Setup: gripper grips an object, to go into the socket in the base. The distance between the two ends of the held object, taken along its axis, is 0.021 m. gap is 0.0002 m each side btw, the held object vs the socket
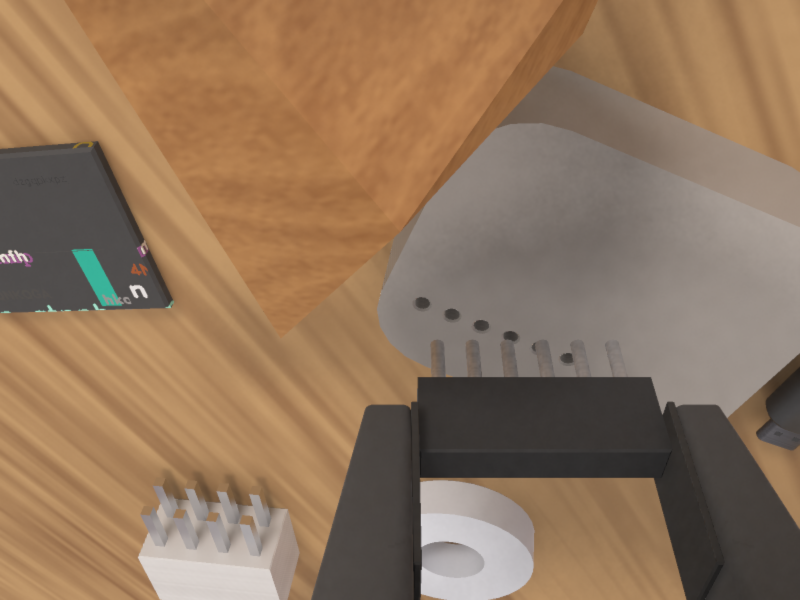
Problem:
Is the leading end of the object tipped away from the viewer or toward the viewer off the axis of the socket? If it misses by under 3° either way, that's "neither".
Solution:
neither
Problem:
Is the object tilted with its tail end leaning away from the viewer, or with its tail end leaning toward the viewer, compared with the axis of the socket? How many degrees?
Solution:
away, 1°
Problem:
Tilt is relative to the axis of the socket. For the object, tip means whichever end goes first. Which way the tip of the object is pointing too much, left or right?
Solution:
It points too much to the left.
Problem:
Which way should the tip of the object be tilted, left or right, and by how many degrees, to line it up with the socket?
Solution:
Right, 8 degrees
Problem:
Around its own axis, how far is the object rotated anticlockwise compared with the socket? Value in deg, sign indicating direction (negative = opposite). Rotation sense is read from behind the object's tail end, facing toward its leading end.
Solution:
21
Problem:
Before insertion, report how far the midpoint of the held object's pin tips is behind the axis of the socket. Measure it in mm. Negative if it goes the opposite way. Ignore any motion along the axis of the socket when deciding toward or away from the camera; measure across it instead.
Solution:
-6.0
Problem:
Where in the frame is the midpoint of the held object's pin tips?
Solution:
[524, 344]
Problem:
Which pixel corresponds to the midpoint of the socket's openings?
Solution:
[495, 332]
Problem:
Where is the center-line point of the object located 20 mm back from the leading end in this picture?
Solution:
[542, 458]
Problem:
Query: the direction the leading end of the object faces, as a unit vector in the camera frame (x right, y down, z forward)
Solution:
[0.00, -0.68, 0.73]
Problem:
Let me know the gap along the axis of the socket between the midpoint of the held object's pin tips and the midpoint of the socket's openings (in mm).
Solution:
8.1 mm
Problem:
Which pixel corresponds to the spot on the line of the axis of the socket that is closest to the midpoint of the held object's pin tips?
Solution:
[492, 370]
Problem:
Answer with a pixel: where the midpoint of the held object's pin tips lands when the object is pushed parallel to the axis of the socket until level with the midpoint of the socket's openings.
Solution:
[526, 306]
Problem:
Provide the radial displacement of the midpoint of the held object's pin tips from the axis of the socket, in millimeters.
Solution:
7.4 mm
